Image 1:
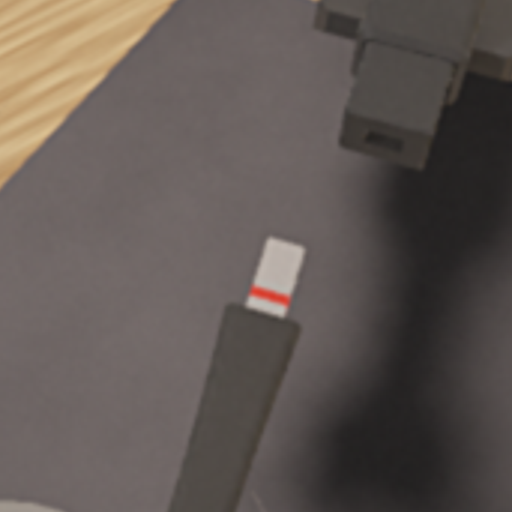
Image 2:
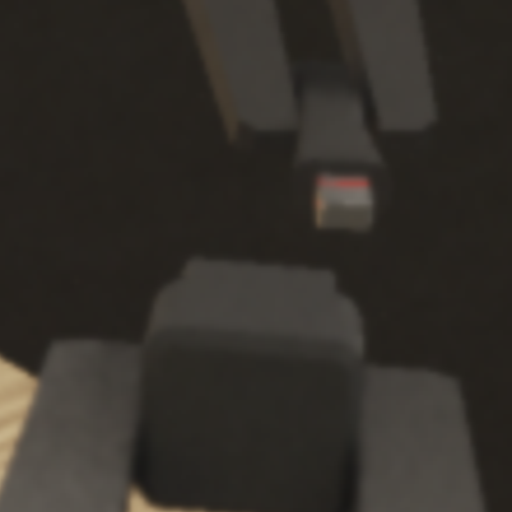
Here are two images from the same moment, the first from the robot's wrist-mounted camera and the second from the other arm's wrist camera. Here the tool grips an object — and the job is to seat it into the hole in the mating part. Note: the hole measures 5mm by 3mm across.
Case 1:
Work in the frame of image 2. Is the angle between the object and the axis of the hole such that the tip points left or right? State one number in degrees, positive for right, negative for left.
1.1
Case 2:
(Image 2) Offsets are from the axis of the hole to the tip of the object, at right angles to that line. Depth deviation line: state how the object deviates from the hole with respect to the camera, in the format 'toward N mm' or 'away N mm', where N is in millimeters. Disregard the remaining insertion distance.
toward 3.5 mm
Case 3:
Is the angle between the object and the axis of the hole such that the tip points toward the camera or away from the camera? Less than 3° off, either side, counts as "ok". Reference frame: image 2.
ok
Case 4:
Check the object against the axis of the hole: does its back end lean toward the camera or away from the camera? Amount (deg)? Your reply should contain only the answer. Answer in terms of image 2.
Toward, 1.2°
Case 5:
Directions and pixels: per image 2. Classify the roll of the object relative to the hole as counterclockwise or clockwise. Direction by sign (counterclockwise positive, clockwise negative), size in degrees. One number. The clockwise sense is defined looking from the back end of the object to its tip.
-1.8
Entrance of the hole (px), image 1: [383, 141]
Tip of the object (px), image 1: [285, 247]
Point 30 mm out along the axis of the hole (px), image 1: [316, 349]
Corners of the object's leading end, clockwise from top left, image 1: [268, 237], [304, 248], [302, 256], [267, 246]
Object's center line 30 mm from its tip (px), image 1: [211, 481]
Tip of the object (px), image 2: [346, 216]
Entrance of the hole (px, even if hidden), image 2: [256, 323]
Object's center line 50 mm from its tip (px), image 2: [326, 103]
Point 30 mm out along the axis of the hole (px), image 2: [264, 229]
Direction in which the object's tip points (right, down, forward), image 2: [-0.05, 0.10, -0.99]
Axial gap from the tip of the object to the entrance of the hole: 20.3 mm
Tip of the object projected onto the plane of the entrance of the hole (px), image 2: [352, 278]
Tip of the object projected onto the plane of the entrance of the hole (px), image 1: [333, 109]
